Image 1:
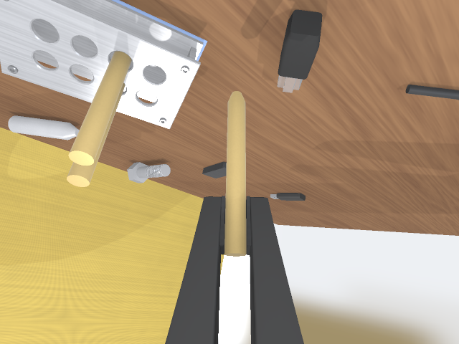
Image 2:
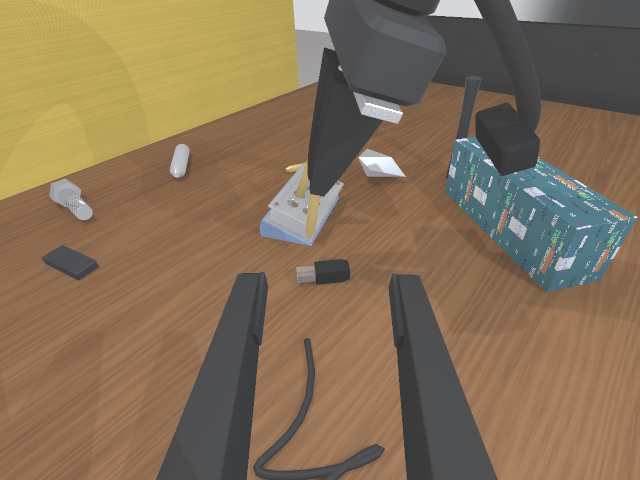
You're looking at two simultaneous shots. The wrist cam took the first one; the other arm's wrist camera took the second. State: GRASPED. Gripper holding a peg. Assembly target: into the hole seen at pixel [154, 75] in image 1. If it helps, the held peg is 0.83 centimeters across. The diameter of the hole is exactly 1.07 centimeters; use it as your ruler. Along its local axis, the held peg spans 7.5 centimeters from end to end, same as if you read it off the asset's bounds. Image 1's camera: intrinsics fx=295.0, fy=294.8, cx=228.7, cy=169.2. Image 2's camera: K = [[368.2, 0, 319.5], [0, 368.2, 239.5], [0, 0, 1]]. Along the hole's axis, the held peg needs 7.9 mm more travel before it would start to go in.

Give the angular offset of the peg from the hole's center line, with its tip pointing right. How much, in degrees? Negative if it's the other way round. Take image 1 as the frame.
-3

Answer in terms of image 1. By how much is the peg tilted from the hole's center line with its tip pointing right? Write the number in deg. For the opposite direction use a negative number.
-3

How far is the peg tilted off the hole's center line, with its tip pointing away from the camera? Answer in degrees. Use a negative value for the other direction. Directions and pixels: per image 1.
-12
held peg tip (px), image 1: (236, 94)
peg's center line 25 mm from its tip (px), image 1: (236, 139)
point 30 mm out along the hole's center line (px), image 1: (142, 118)
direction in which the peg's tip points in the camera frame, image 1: [0.02, -0.91, 0.41]
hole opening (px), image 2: (308, 211)
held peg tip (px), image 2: (309, 236)
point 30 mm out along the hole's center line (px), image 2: (318, 186)
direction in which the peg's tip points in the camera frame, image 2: [-0.10, 0.68, 0.73]
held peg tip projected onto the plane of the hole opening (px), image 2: (307, 242)
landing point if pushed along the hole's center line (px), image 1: (236, 83)
